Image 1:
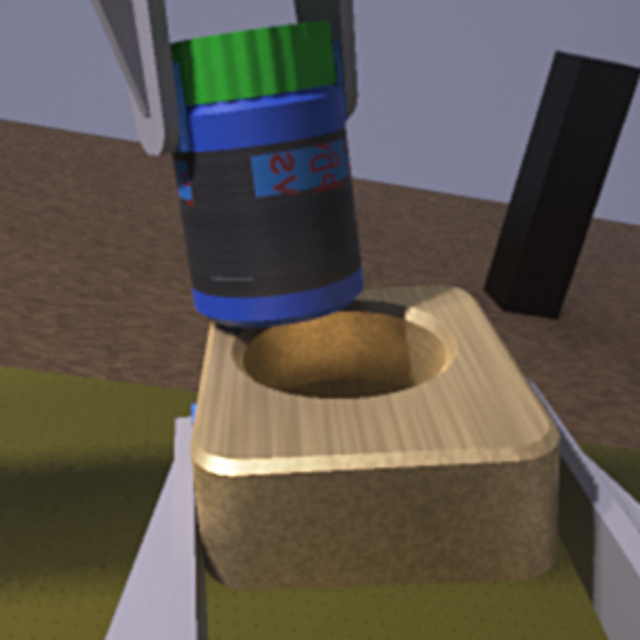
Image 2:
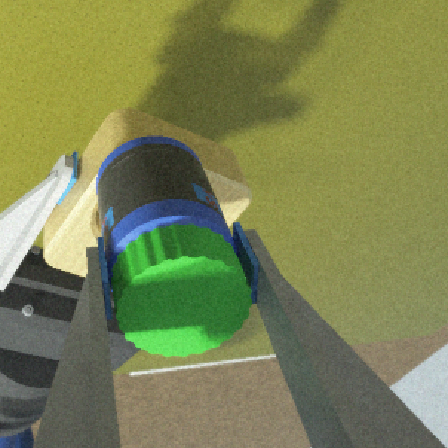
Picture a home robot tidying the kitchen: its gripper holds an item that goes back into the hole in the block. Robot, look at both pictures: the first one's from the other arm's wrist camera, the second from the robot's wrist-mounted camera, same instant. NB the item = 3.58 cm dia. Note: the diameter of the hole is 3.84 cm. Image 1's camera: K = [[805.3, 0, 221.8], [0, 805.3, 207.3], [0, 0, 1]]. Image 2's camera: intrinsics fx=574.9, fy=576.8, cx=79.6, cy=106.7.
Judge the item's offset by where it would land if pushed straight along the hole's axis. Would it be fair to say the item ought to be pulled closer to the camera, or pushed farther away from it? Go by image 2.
pushed
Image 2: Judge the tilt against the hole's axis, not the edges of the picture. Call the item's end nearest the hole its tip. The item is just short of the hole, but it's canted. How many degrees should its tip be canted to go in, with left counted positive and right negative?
-2°
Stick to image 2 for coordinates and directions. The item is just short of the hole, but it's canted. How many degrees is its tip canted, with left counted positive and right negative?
+2°
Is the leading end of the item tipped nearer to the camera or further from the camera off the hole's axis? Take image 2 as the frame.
further
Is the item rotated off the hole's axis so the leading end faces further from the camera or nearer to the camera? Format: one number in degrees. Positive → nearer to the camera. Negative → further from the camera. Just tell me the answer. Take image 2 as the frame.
-6
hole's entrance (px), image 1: x=342, y=342
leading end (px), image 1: x=279, y=301
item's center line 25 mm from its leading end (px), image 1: x=264, y=186
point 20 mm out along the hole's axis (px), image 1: x=336, y=243
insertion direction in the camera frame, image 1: [0.09, 0.96, 0.27]
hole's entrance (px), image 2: x=149, y=219
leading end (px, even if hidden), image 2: x=148, y=179
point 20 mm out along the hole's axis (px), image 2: x=158, y=263
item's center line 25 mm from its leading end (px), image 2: x=162, y=227
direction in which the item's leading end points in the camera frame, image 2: [-0.05, -0.46, 0.89]
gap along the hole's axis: 2 mm
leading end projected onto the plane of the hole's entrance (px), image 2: x=148, y=175
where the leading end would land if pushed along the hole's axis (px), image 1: x=280, y=310
